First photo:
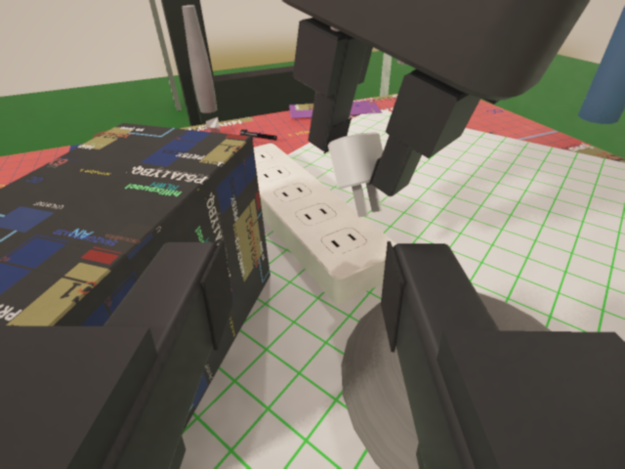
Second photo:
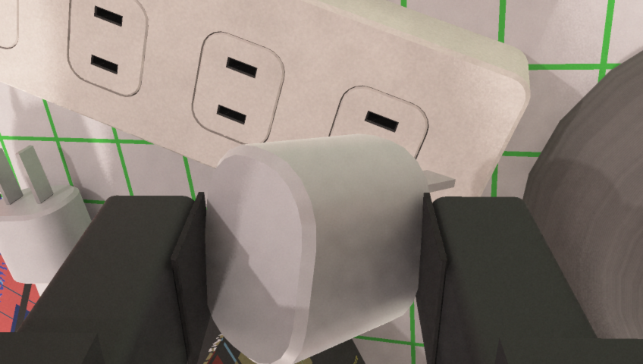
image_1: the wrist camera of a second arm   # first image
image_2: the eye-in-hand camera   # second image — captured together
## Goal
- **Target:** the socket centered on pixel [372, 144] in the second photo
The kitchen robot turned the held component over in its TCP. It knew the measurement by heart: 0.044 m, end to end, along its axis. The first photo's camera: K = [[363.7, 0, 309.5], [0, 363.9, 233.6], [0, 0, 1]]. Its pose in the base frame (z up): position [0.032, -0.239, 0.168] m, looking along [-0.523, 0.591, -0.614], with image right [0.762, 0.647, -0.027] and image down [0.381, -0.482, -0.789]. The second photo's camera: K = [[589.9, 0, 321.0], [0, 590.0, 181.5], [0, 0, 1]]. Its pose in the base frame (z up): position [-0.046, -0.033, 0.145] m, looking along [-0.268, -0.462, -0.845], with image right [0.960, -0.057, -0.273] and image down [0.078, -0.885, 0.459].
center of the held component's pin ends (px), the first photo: [370, 214]
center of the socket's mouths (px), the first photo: [343, 240]
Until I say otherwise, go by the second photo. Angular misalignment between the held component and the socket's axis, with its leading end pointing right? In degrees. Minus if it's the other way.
33
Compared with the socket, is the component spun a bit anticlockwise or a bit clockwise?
anticlockwise
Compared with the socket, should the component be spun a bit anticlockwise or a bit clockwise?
clockwise
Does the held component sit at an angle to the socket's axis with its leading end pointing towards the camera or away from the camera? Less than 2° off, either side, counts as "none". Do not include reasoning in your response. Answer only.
away
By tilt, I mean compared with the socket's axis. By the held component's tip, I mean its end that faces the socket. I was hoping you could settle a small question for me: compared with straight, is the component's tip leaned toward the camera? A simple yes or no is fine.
No
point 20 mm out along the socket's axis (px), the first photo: [344, 214]
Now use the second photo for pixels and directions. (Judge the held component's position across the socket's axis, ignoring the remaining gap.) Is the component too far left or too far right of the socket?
right
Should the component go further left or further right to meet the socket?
left
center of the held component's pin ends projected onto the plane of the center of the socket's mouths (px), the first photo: [367, 251]
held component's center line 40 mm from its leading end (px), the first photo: [354, 144]
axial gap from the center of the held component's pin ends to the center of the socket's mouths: 27.8 mm
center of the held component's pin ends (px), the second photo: [435, 210]
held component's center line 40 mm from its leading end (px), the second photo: [269, 254]
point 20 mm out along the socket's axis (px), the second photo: [353, 184]
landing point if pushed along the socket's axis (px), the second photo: [449, 149]
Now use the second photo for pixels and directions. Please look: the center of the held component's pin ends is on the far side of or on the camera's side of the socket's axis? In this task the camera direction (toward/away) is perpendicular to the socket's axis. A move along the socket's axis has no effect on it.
camera's side
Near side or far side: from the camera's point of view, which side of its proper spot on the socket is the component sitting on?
Near side
